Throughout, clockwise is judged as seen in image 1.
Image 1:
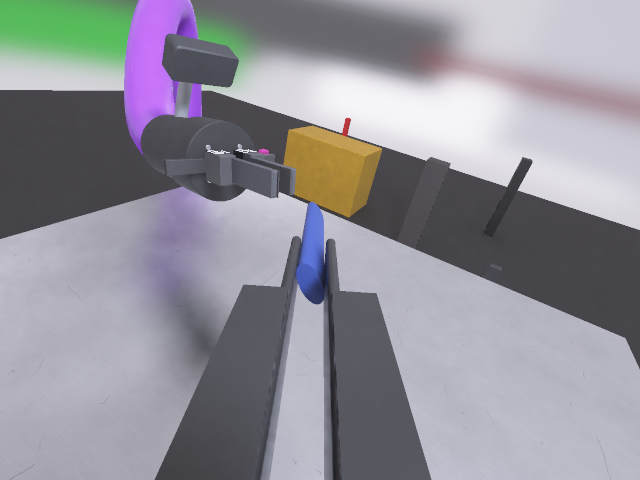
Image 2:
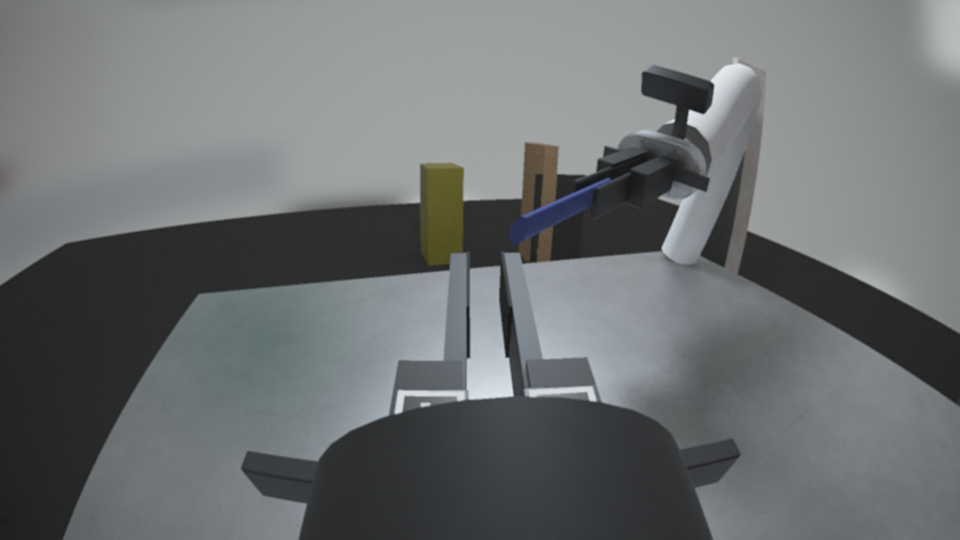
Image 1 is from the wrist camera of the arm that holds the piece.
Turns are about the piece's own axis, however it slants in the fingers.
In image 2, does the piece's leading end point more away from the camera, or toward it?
Toward
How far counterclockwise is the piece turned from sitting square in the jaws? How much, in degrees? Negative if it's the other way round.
25
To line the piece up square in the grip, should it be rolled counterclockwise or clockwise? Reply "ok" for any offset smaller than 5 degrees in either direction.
Clockwise
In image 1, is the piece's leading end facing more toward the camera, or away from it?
Away
